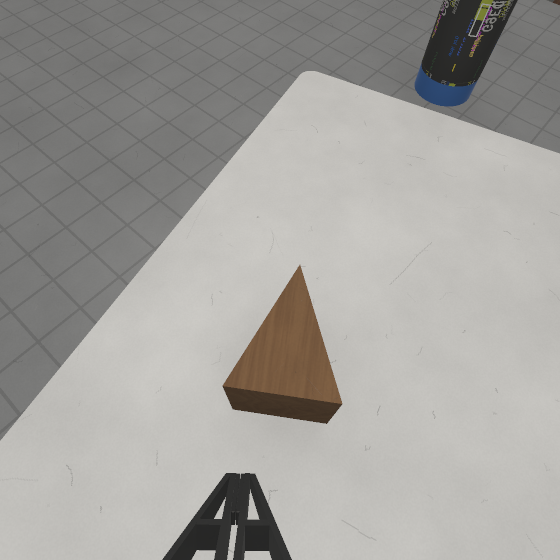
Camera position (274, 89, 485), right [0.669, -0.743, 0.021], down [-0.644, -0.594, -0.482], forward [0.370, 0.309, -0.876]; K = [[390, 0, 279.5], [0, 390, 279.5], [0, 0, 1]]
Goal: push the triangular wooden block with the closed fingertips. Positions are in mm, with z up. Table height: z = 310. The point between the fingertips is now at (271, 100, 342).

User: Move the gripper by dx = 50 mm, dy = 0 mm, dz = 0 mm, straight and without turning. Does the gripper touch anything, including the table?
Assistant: Yes.

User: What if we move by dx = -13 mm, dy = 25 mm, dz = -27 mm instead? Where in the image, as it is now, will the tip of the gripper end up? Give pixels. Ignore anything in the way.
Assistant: (176, 461)

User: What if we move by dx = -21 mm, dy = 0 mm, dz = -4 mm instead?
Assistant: (195, 536)
